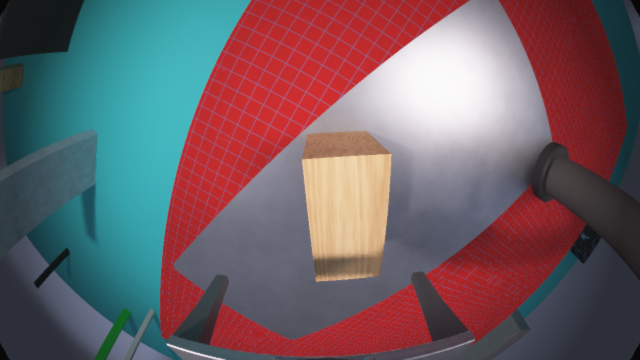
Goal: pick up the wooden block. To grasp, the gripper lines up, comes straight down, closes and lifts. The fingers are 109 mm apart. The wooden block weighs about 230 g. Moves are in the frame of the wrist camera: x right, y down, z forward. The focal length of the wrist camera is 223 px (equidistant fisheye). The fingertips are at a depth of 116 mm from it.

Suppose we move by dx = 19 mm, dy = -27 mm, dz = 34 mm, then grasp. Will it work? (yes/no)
yes

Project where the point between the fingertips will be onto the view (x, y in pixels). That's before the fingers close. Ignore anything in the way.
(347, 224)

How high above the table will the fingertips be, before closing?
69 mm
